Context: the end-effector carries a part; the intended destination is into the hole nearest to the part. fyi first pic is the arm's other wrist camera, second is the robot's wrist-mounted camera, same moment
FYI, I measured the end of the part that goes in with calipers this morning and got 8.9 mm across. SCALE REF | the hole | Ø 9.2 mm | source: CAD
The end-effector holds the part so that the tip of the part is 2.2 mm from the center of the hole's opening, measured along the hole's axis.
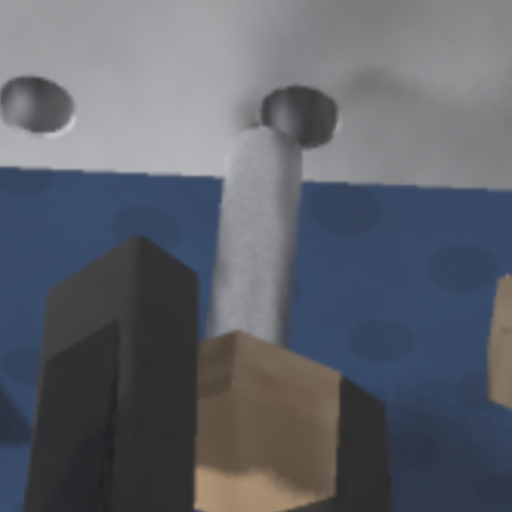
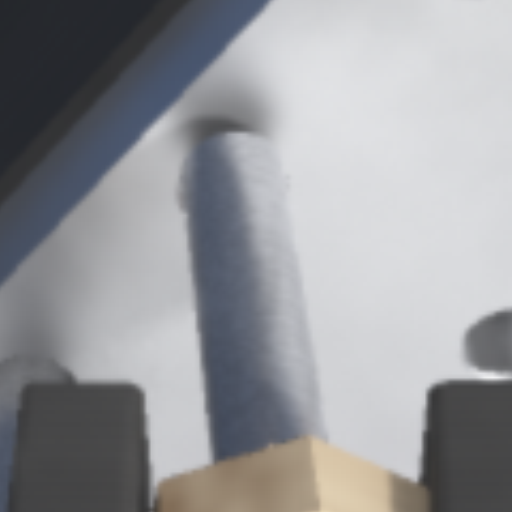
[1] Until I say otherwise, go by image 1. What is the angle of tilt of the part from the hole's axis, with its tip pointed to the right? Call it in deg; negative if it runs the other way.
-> -1
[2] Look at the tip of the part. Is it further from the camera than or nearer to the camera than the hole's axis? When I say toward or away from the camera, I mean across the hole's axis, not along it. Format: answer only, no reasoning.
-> further
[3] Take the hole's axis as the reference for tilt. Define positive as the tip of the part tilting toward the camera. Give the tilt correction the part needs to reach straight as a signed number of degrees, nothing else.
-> 3
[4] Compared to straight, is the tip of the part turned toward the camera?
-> No
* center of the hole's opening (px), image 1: [298, 118]
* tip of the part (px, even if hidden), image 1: [265, 150]
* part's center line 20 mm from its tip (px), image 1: [254, 270]
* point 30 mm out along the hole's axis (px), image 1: [277, 312]
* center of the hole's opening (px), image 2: [232, 190]
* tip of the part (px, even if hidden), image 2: [231, 162]
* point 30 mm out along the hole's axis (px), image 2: [260, 445]
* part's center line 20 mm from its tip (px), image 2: [254, 336]
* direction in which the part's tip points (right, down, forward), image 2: [-0.05, -0.68, 0.73]
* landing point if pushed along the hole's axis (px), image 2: [229, 146]
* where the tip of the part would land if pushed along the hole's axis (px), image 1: [267, 138]
